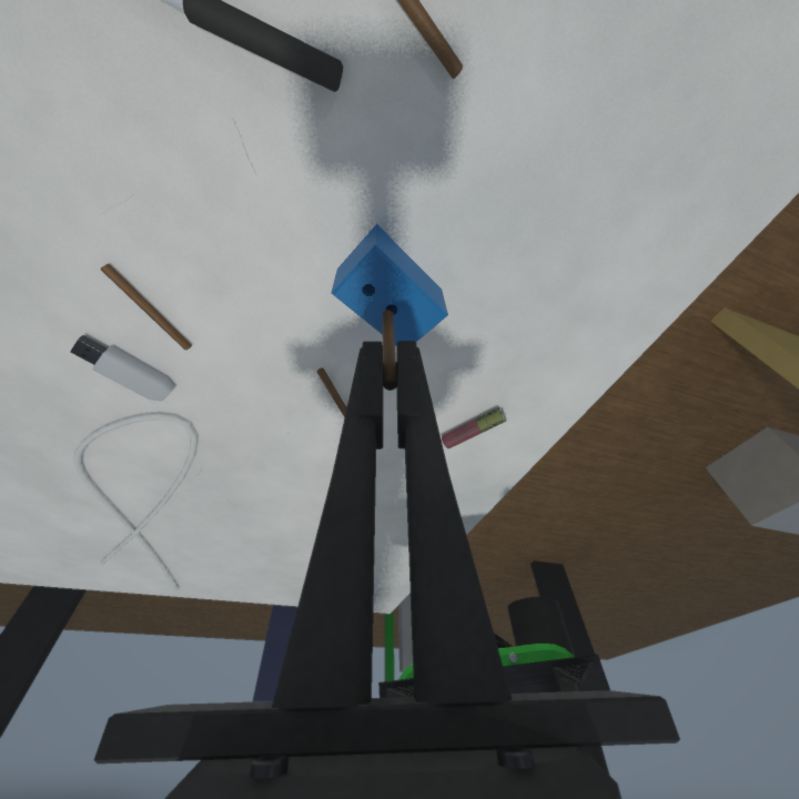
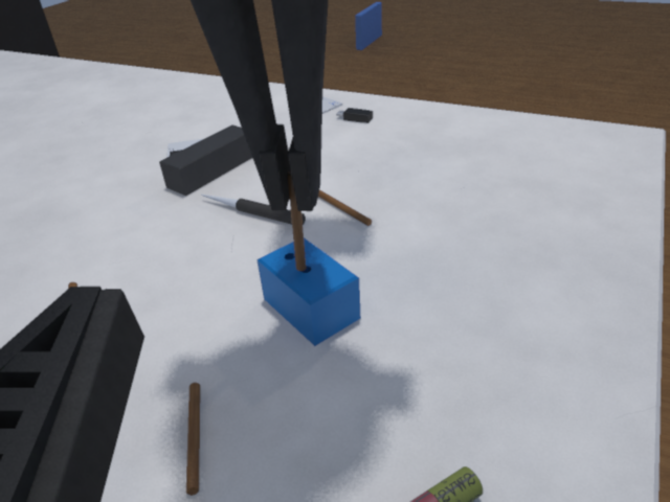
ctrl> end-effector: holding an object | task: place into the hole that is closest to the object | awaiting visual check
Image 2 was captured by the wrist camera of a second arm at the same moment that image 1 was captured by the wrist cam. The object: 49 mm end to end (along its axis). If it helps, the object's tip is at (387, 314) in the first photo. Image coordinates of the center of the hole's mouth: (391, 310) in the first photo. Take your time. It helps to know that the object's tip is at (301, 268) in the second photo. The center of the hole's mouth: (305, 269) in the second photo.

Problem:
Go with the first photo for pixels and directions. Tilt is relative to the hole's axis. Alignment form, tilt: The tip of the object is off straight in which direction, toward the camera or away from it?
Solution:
The tip is off straight by 2° away from the camera.

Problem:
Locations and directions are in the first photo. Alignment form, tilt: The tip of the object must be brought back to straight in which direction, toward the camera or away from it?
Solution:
The tip must be brought back 2° toward the camera.

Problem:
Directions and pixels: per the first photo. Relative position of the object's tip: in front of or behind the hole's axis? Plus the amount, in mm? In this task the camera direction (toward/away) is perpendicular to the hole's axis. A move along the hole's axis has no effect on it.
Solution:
Behind, 1.3 mm

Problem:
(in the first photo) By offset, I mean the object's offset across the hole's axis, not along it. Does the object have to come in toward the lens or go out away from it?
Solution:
in

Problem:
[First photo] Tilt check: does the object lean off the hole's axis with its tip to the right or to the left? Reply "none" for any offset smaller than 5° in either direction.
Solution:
none

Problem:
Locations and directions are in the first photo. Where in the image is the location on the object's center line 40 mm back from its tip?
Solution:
(389, 369)

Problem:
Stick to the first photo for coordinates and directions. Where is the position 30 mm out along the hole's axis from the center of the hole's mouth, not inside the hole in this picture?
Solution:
(392, 350)

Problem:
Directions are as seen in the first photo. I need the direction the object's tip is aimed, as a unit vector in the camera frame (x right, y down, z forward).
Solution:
[-0.04, -0.66, 0.75]

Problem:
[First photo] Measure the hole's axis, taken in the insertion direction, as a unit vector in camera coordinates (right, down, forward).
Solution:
[-0.03, -0.68, 0.73]

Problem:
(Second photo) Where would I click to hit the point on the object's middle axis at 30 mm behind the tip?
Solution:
(296, 212)

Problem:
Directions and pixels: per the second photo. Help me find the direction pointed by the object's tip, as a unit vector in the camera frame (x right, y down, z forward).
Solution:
[0.04, 0.82, 0.57]

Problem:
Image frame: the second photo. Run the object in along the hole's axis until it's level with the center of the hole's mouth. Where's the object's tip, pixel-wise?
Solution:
(301, 270)

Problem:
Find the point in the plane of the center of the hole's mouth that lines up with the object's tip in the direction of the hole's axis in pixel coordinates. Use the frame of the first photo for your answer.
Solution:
(387, 312)
